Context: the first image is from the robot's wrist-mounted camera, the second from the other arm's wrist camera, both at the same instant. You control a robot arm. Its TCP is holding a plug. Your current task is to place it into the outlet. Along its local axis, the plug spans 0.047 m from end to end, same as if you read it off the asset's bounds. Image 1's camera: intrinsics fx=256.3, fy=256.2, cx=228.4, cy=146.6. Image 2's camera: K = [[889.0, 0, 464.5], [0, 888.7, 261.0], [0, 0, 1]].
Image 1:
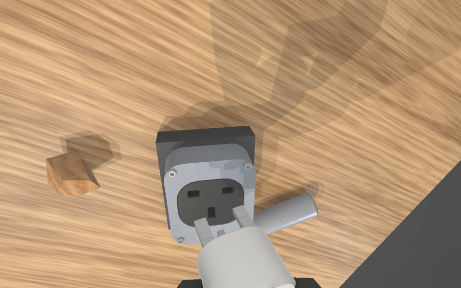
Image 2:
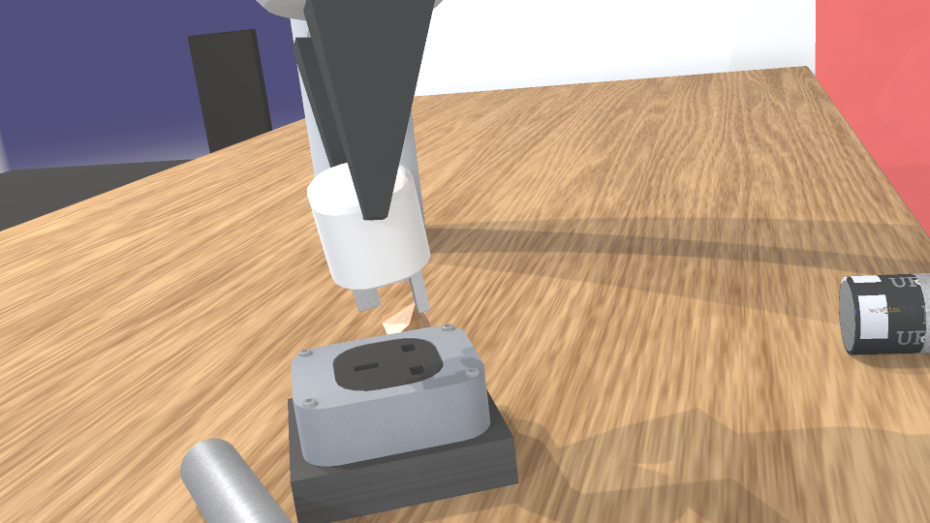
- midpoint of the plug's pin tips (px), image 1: [219, 225]
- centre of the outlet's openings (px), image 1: [211, 203]
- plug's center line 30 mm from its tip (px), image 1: [242, 273]
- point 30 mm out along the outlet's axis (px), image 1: [217, 239]
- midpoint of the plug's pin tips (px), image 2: [389, 300]
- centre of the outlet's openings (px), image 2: [387, 362]
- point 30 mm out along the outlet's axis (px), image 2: [375, 284]
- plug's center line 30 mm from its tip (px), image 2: [370, 227]
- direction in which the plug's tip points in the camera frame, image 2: [0.17, 0.84, 0.51]
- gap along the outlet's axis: 0.0241 m
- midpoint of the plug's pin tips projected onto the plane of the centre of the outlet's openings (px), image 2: [398, 363]
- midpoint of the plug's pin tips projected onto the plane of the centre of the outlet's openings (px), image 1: [214, 198]

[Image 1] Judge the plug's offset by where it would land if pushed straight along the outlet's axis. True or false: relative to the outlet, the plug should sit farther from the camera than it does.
True

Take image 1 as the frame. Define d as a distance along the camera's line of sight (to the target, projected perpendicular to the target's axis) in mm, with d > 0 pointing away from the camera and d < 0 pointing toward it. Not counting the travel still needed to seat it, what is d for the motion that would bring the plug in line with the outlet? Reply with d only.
3.7

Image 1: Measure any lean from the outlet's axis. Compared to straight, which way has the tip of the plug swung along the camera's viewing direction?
Toward the camera

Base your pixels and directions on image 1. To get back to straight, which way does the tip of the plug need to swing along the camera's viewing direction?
Away from the camera

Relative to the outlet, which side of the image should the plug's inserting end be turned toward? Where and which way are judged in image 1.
Right

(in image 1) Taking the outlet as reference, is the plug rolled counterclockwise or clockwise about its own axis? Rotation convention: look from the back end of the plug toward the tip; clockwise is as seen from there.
counterclockwise

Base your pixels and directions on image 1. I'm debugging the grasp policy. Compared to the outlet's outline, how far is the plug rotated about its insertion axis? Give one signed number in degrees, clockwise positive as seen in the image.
-3°
